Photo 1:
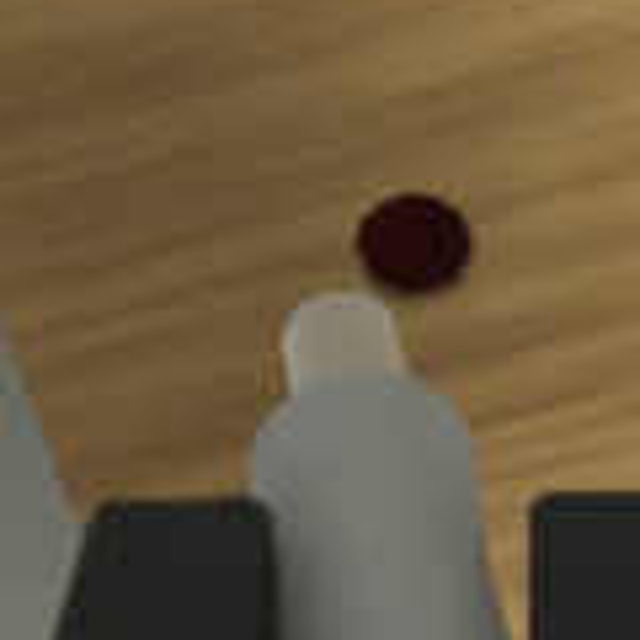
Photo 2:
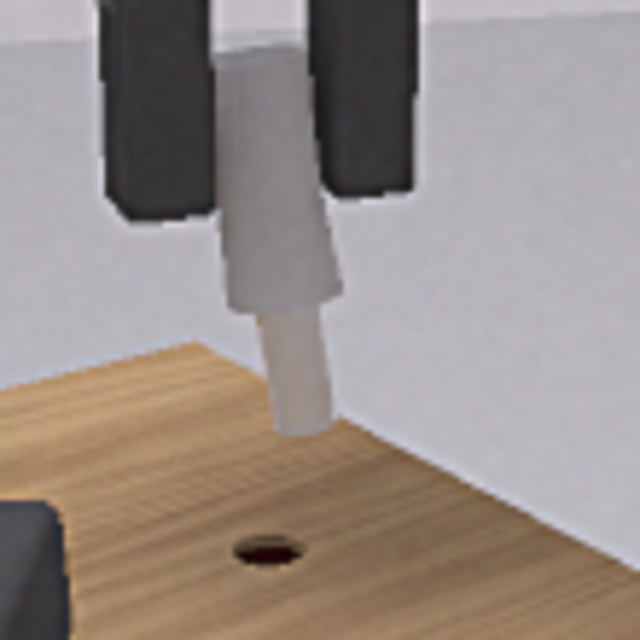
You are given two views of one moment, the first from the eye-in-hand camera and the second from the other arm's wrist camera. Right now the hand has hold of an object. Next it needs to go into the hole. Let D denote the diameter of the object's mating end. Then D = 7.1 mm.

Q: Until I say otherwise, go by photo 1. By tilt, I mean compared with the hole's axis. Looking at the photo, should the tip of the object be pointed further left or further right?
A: It should be pointed further right.
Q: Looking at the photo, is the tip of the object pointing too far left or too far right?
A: It's pointing too far left.
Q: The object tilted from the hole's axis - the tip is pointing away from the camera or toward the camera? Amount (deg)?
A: Toward, 4°
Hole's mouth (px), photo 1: (414, 249)
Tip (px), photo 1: (340, 336)
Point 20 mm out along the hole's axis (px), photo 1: (413, 376)
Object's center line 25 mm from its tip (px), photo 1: (379, 569)
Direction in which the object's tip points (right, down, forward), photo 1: [-0.08, -0.47, 0.88]
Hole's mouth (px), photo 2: (268, 548)
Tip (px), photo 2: (305, 424)
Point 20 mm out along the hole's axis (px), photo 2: (265, 385)
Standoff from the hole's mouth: 15 mm
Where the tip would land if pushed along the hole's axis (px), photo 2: (307, 542)
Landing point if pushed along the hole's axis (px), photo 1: (347, 246)
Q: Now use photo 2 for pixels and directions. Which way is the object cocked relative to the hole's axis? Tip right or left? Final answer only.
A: Right
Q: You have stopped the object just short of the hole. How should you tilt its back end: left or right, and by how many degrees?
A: Right, 8°
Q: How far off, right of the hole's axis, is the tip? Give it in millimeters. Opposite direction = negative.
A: +4
